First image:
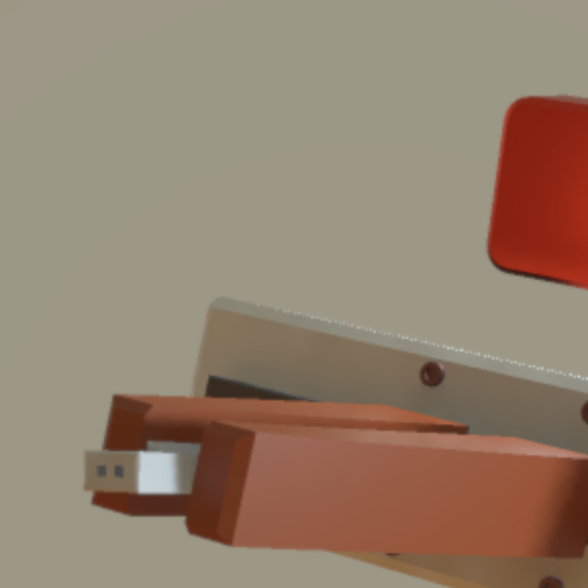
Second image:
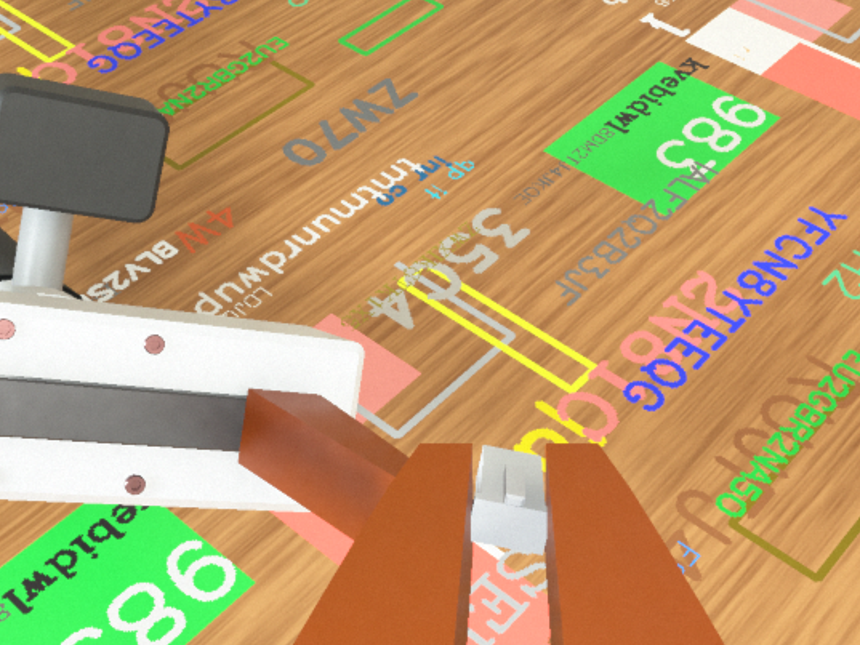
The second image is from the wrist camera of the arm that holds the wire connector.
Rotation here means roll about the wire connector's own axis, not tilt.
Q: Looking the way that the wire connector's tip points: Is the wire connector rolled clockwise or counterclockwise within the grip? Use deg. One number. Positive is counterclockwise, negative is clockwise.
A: -12

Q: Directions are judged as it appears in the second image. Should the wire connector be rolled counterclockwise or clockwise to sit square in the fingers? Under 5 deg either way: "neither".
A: Counterclockwise

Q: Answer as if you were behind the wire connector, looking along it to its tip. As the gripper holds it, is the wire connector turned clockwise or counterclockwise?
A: Clockwise

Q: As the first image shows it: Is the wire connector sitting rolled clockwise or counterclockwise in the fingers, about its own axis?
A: Counterclockwise
